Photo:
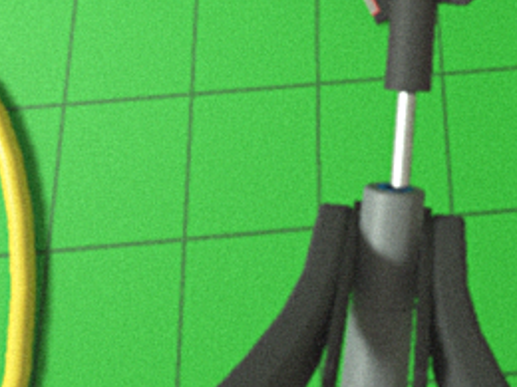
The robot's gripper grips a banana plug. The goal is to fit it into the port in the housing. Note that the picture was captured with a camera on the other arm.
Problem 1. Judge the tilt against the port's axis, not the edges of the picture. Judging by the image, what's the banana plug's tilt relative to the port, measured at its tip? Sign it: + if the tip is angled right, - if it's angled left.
2°
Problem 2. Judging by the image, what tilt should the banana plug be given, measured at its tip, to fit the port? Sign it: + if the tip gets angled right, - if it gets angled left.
-2°
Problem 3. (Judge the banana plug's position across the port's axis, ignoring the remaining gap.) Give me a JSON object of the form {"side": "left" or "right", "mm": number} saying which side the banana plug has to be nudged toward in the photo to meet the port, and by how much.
{"side": "left", "mm": 1.1}
